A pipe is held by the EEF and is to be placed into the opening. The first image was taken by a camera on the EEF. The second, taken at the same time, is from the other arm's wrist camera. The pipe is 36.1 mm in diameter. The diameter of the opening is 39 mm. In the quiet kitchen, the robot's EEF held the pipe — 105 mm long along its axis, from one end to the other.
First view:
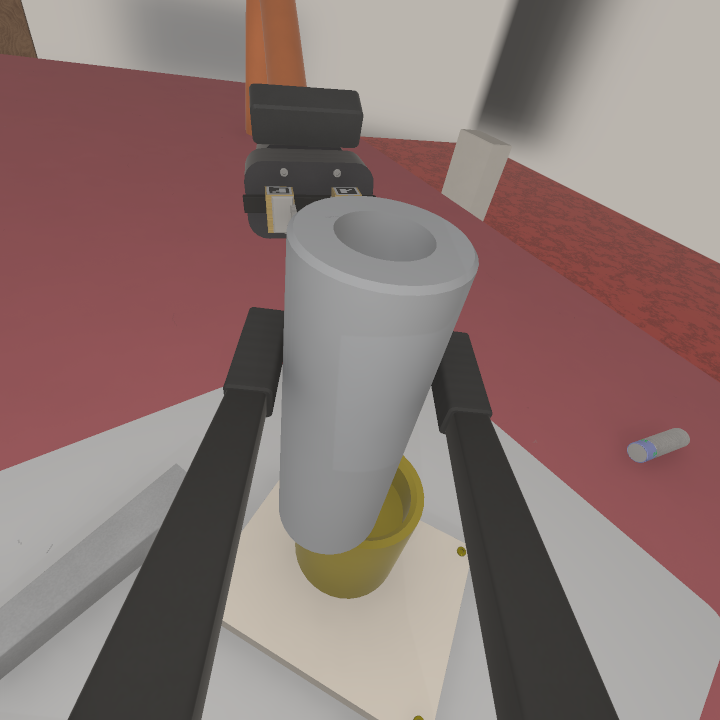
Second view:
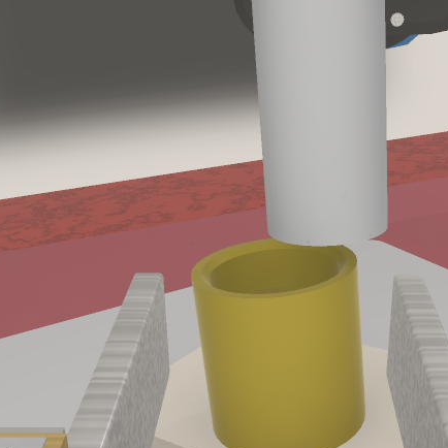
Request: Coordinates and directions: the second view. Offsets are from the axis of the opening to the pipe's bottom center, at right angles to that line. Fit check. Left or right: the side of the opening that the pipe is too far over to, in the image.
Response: Right
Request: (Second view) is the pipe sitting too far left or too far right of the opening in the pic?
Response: too far right
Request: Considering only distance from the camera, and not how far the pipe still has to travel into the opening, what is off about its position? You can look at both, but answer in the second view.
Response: It is too far from the camera
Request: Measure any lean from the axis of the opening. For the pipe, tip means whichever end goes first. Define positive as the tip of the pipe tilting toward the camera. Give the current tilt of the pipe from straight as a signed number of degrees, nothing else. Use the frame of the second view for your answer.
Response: 2
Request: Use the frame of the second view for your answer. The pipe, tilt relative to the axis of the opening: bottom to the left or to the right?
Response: Left
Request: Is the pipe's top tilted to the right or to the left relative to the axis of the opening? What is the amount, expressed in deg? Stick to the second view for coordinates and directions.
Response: Right, 2 deg
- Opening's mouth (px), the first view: (365, 487)
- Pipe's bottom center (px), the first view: (329, 502)
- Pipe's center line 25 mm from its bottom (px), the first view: (336, 466)
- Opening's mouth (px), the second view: (273, 264)
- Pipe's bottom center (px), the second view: (327, 227)
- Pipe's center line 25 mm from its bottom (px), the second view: (324, 144)
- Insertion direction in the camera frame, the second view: [0.09, 0.92, 0.37]
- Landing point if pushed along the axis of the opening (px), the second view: (329, 249)
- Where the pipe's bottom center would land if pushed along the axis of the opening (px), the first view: (326, 512)
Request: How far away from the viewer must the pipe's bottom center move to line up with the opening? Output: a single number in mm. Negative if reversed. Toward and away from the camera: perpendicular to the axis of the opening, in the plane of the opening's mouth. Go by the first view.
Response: 15
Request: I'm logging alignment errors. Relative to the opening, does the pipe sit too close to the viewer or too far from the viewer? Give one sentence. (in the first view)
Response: It sits too close to the viewer.
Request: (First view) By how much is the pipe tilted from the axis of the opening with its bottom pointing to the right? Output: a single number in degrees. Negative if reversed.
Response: 1
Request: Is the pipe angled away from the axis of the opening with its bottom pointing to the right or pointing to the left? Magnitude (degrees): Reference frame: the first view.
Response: Right, 1 deg
